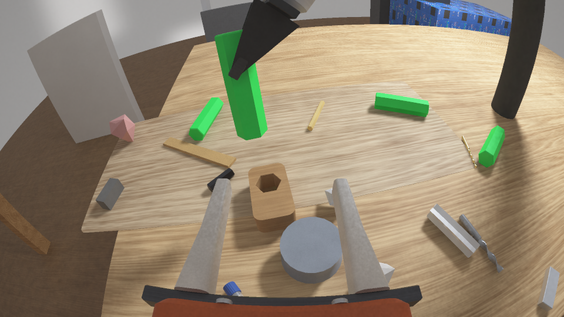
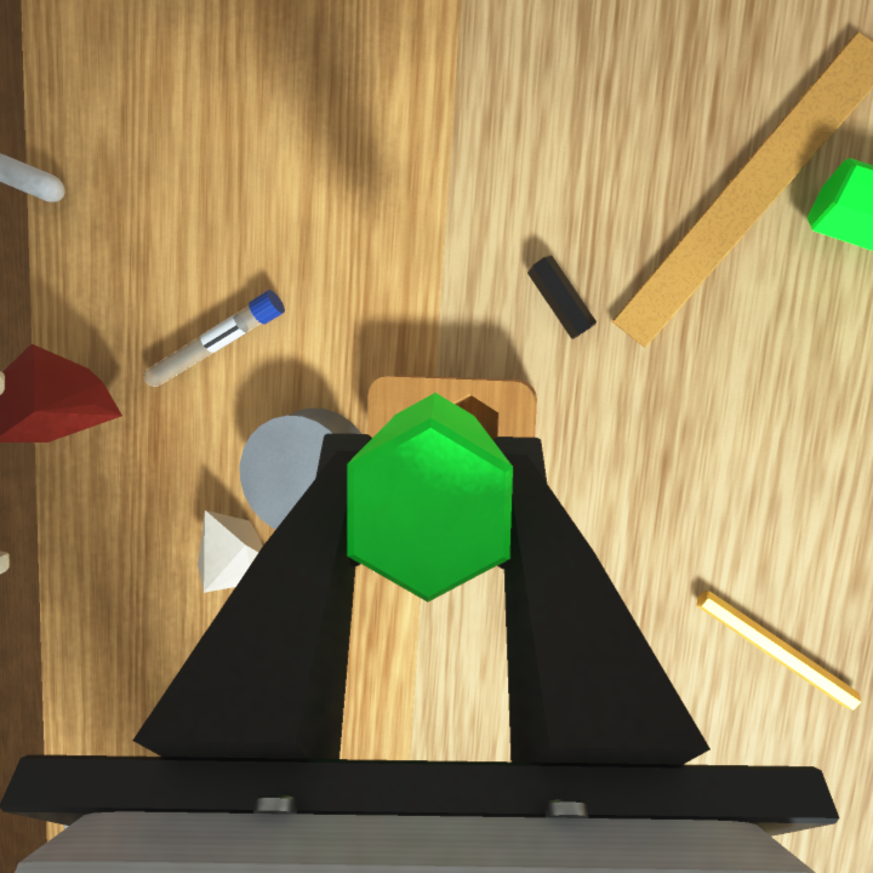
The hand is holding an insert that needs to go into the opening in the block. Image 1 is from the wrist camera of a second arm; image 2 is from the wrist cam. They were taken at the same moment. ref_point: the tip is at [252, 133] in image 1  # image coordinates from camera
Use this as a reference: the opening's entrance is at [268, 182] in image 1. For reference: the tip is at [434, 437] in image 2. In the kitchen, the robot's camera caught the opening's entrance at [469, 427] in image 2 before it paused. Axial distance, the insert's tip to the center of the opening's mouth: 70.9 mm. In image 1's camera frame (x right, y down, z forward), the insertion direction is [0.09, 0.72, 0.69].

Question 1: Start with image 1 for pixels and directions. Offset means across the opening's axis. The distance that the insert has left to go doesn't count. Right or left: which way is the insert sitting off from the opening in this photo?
left
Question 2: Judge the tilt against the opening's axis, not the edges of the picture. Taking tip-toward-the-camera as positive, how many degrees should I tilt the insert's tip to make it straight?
-12.3 degrees
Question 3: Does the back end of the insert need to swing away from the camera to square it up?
No
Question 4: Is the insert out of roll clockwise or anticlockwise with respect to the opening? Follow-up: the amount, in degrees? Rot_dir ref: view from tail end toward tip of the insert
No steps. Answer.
0.8° anticlockwise
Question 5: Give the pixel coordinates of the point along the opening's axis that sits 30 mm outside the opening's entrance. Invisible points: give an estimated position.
[264, 163]
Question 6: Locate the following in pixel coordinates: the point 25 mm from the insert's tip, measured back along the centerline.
[247, 108]
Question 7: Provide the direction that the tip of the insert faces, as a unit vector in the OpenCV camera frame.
[0.15, 0.84, 0.52]
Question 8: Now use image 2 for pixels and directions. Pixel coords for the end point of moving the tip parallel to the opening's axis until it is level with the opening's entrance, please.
[469, 416]
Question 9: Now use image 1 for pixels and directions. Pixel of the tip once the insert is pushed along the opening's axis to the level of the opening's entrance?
[263, 183]
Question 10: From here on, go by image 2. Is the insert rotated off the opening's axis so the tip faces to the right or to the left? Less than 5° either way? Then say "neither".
left
